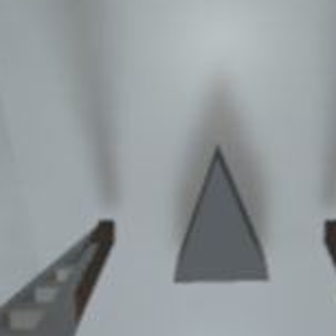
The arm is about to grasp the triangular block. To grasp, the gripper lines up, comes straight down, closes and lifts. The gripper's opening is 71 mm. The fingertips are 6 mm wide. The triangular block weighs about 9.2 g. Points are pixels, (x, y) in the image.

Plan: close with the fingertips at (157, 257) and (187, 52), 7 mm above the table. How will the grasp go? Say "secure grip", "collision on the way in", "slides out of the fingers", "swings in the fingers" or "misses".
misses
